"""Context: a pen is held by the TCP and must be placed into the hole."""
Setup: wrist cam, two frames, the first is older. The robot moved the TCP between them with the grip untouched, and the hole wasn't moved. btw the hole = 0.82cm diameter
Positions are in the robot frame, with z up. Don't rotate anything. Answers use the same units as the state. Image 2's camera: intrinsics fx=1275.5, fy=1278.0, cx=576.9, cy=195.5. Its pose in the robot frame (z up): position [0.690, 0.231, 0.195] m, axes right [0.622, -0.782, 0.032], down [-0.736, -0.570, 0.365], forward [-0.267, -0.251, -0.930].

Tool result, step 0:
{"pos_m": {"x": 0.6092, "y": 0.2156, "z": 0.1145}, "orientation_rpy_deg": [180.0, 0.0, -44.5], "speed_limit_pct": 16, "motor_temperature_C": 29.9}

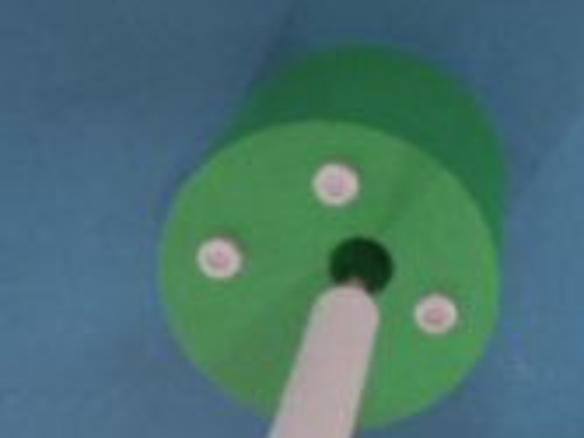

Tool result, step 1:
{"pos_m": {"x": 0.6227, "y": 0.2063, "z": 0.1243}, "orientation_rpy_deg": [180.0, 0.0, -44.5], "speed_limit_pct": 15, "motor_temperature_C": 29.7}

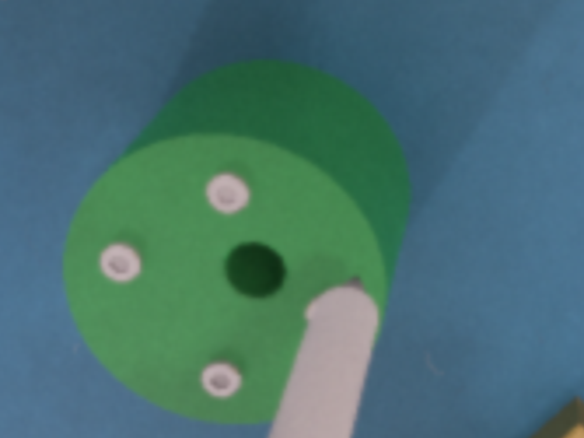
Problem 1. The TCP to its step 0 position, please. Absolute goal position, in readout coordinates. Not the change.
{"x": 0.6092, "y": 0.2156, "z": 0.1145}

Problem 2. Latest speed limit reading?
15%

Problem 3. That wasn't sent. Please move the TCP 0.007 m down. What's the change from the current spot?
{"x": 0.0000, "y": 0.0000, "z": -0.0070}
